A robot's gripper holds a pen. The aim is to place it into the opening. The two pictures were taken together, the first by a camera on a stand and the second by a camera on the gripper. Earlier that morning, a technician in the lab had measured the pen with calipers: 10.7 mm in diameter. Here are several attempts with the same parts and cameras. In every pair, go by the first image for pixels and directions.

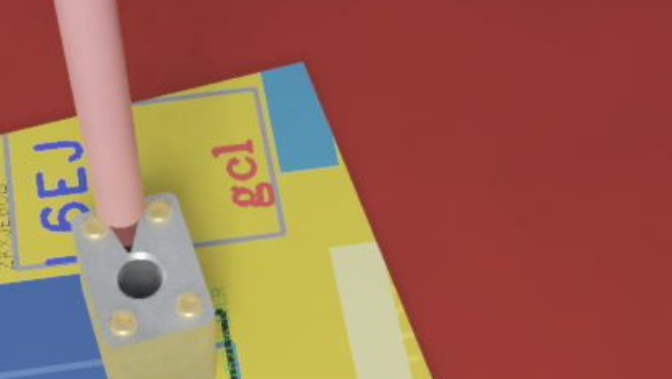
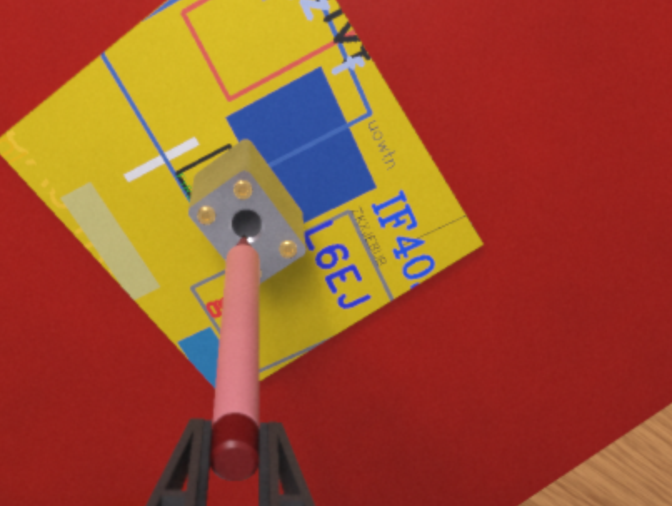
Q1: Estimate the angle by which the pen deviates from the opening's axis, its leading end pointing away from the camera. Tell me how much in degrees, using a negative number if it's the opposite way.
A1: 3

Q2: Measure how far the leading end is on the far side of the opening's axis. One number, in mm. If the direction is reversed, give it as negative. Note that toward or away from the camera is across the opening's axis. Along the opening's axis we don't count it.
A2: -4.9

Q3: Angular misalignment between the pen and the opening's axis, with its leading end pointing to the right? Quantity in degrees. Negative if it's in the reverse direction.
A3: 1

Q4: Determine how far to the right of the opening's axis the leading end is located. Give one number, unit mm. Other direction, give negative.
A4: -1.8

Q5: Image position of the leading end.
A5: [128, 251]

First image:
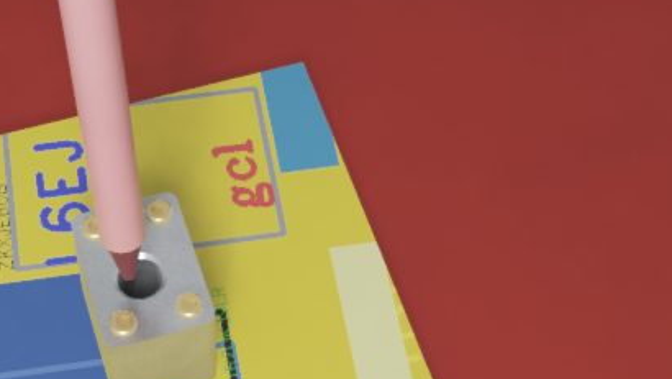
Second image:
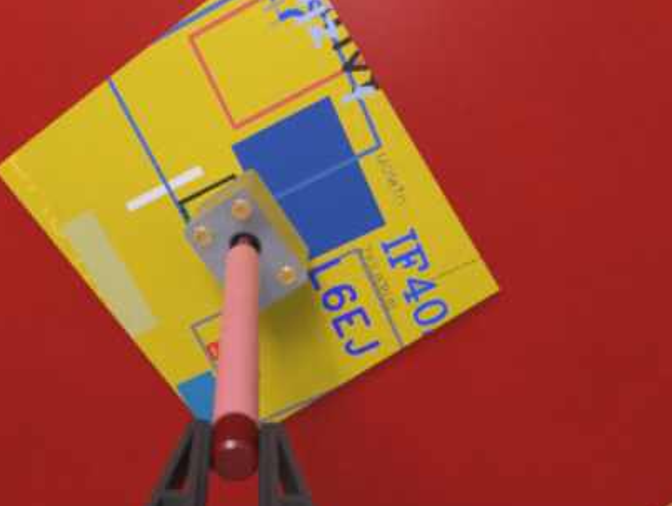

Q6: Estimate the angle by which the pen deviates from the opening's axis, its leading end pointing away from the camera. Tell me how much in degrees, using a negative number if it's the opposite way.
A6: -7

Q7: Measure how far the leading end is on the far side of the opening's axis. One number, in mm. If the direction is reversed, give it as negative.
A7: -4.7

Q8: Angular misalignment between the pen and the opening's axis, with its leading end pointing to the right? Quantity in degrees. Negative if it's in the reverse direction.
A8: 1

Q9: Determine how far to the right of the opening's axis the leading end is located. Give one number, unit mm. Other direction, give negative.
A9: -2.4

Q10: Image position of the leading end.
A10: [130, 288]

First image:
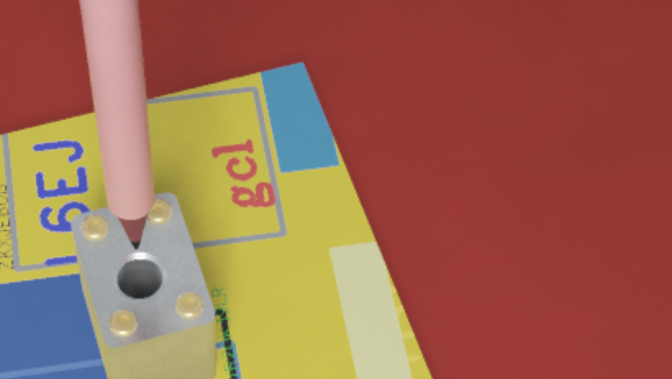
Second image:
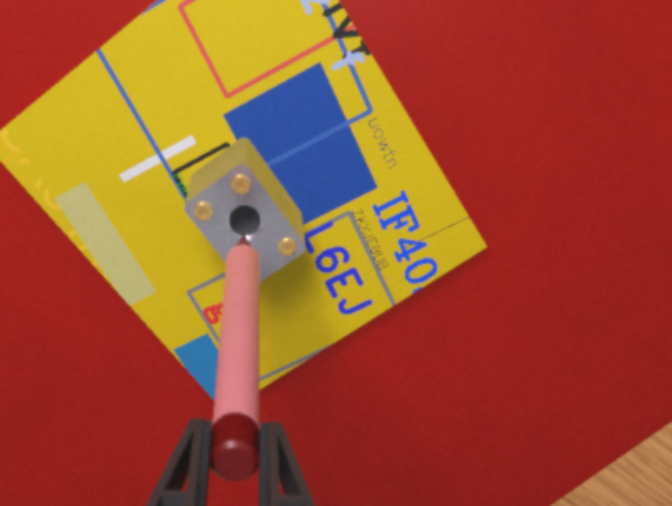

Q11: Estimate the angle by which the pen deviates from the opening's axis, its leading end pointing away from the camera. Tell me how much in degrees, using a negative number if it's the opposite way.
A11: 0

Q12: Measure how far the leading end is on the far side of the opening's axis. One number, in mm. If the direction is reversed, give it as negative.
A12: 0.0

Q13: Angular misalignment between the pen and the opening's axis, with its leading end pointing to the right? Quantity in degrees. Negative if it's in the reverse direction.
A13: 0

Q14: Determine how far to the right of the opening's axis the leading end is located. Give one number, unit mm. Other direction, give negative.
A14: 0.0

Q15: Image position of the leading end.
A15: [136, 247]

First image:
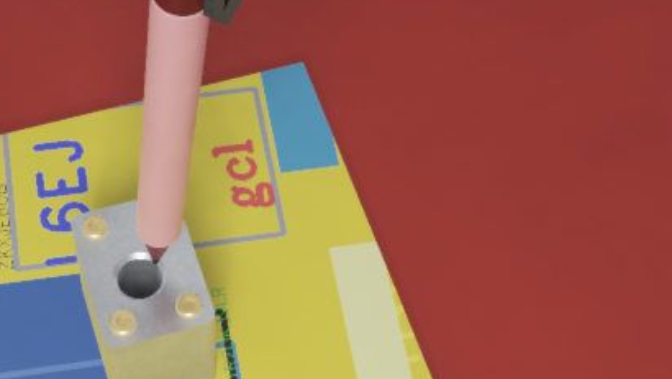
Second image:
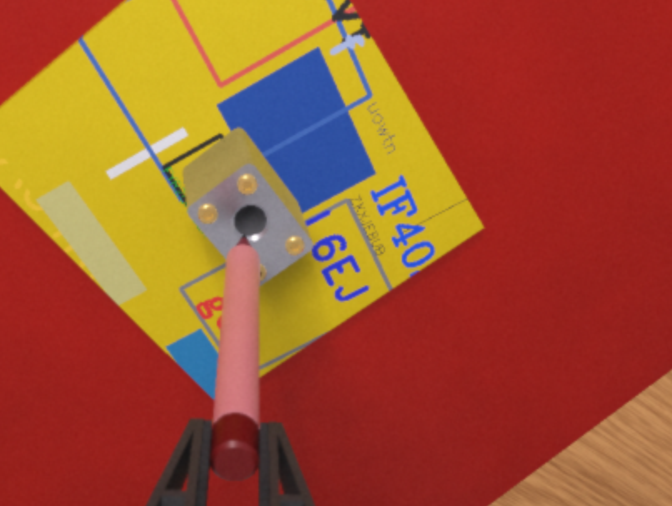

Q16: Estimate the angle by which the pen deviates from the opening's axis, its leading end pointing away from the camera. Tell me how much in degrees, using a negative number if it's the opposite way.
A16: 7

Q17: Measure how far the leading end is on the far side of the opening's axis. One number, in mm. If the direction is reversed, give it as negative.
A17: 3.3

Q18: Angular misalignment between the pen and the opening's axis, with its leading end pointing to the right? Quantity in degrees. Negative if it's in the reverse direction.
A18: -4

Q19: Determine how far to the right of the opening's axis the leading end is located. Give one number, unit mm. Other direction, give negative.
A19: 4.2

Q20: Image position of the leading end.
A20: [155, 262]

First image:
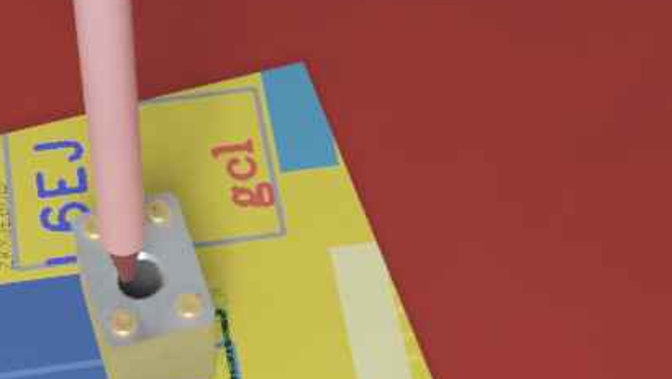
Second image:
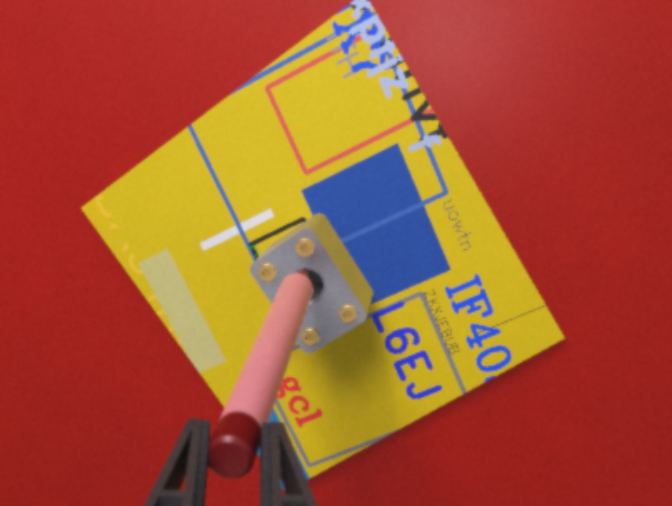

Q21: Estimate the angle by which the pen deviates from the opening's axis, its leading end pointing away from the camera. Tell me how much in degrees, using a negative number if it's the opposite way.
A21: -5

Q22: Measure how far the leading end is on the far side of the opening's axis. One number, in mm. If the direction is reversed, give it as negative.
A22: -6.7

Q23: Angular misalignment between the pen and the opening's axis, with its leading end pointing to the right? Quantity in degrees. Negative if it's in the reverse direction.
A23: -1

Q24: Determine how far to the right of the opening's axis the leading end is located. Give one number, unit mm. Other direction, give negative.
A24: -3.2

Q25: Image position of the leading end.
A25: [127, 289]
